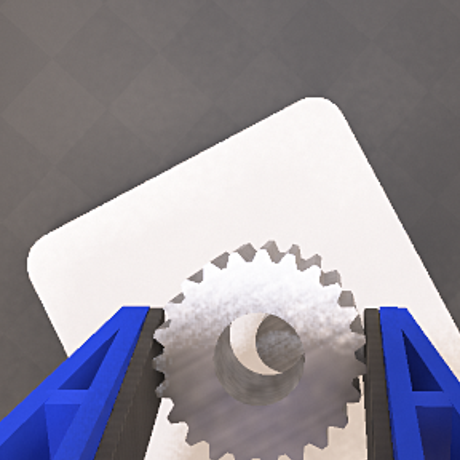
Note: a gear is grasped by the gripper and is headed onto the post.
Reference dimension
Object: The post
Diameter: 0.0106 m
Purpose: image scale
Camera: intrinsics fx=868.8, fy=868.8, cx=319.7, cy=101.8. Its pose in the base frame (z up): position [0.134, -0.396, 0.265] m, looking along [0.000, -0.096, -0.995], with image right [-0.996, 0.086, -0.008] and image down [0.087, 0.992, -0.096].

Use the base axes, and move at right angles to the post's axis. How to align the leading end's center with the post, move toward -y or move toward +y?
+y
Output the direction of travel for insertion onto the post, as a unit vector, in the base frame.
[0.00, 0.00, -1.00]
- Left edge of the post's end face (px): (255, 341)
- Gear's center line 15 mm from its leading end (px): (262, 351)
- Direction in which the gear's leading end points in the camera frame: [0.01, 0.09, 1.00]
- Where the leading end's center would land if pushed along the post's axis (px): (270, 329)
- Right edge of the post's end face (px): (316, 341)
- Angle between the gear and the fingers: 23.1°
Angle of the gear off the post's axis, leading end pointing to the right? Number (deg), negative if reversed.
0.1
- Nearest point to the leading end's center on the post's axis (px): (284, 346)
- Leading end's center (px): (268, 334)
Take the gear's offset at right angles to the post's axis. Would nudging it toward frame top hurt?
Yes
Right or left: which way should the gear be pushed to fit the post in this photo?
It should be pushed to the right.
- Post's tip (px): (286, 341)
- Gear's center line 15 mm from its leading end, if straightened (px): (262, 351)
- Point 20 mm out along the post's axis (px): (279, 365)
